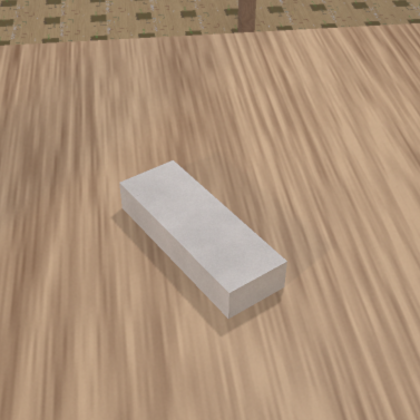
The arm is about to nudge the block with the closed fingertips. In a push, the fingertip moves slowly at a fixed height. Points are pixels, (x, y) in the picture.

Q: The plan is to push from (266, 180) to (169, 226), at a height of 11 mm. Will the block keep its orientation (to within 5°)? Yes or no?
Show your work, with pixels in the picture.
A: In the picture, it goes mostly left.
The center of mass is at (198, 232).
The push's line passes above the center of mass.
Pushing left, above the center of mass, turns it counterclockwise.
Answer: No
